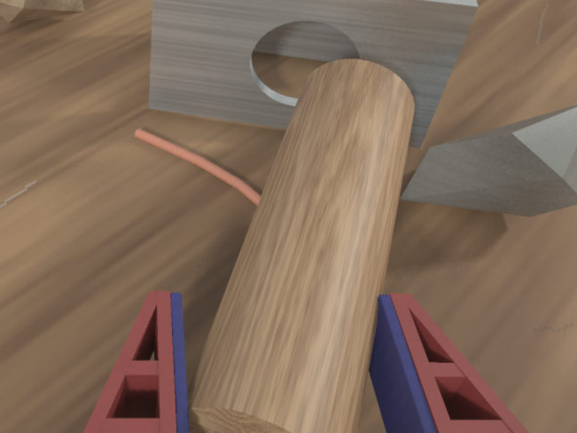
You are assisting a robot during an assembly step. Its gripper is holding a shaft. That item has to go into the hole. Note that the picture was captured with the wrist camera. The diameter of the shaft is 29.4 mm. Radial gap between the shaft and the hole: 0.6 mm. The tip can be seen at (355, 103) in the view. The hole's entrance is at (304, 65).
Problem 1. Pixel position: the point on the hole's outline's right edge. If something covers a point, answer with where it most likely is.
(360, 64)

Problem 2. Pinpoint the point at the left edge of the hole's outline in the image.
(250, 67)

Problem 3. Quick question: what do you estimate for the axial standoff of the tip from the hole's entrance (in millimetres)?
13.1 mm

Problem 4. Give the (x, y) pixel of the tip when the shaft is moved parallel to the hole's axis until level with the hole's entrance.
(353, 74)

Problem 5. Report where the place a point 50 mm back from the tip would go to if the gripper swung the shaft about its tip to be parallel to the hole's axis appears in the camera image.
(366, 255)

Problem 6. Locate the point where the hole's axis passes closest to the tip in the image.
(303, 94)

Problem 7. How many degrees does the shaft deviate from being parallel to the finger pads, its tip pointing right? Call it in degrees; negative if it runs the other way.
23

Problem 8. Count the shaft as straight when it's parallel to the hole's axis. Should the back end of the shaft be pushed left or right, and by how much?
Right, 12°

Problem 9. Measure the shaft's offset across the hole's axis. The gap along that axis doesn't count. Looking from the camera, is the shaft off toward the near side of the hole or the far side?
Far side

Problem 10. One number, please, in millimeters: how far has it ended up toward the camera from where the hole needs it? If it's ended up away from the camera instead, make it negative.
-3.5 mm
